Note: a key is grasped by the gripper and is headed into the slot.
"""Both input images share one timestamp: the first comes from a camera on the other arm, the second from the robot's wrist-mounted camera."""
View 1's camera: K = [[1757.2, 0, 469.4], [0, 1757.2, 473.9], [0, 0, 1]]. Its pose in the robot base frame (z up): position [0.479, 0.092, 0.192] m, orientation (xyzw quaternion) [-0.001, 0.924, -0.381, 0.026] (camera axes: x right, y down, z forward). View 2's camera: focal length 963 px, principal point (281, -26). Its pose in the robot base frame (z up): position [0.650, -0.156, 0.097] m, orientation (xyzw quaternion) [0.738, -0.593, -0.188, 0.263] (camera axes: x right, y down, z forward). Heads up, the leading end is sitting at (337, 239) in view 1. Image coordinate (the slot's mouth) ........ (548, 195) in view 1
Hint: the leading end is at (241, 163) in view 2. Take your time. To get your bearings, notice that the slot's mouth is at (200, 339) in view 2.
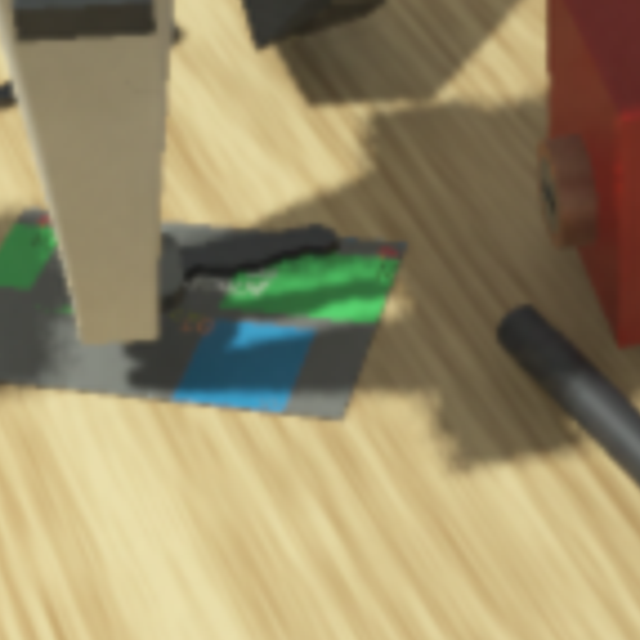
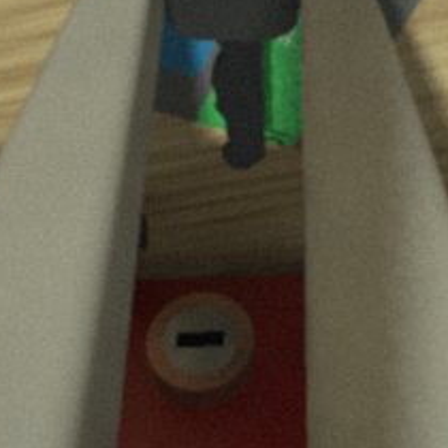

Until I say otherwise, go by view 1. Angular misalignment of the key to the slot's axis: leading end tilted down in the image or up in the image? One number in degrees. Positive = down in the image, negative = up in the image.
-0.4
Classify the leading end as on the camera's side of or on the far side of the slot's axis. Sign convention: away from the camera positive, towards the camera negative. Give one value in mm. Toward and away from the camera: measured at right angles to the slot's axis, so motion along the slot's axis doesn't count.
+13
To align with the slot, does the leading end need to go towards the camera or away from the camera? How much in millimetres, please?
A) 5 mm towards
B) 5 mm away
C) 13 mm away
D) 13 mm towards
D
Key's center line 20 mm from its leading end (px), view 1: (236, 257)
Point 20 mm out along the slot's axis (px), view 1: (446, 212)
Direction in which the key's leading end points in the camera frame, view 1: [0.98, -0.19, 0.11]
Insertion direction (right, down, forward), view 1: [0.98, -0.18, 0.11]
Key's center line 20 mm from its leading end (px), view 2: (237, 82)
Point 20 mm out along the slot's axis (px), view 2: (194, 278)
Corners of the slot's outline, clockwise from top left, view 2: (176, 332), (224, 330), (224, 346), (175, 348)
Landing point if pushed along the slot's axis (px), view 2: (246, 296)
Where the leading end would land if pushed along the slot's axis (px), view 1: (538, 206)
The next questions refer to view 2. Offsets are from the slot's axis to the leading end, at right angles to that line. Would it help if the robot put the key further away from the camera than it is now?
No
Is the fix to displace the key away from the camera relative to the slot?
No
